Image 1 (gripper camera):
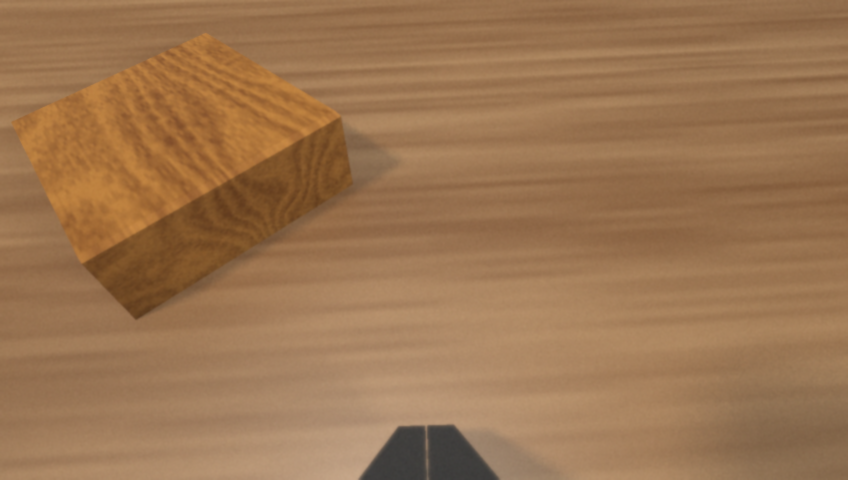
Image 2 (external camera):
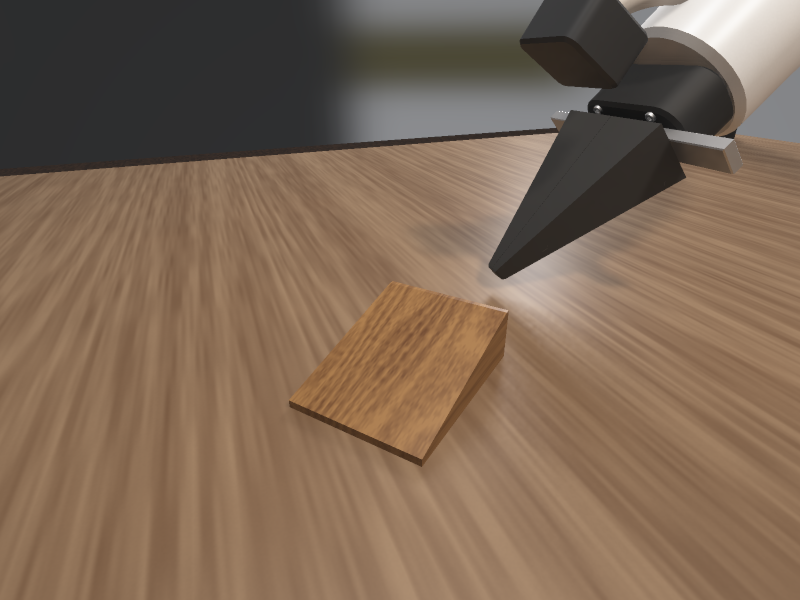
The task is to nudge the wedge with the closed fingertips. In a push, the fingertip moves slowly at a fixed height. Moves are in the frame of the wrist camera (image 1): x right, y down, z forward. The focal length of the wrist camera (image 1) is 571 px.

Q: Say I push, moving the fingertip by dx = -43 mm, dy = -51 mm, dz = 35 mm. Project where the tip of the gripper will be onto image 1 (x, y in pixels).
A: (227, 149)

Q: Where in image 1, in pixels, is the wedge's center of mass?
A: (184, 155)

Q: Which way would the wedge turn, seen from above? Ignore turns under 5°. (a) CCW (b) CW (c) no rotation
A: a

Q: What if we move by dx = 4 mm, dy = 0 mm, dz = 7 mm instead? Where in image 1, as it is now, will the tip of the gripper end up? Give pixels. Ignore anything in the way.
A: (450, 428)
